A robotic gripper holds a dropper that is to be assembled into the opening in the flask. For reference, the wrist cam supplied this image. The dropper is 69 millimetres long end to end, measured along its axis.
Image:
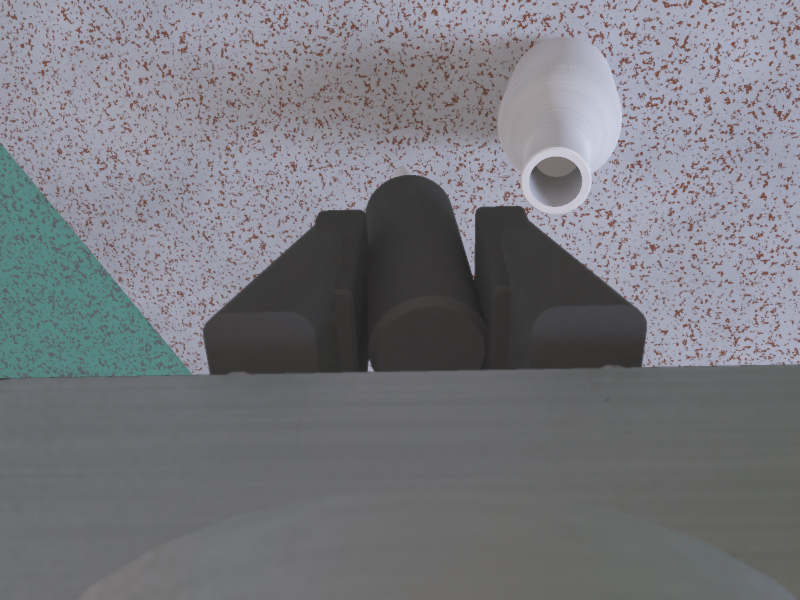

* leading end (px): (401, 171)
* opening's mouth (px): (555, 182)
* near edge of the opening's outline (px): (565, 157)
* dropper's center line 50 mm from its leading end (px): (419, 282)
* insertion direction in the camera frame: [0.20, -0.43, 0.88]
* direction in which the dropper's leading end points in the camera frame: [-0.05, -0.48, 0.88]
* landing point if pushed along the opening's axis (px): (416, 150)
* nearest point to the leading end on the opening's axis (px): (554, 206)
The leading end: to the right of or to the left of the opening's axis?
left
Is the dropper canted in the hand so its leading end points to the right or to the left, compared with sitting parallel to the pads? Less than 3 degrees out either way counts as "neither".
left
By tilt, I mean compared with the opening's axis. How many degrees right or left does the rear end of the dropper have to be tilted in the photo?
14.7° left.
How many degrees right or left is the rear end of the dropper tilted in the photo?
14.7° right.
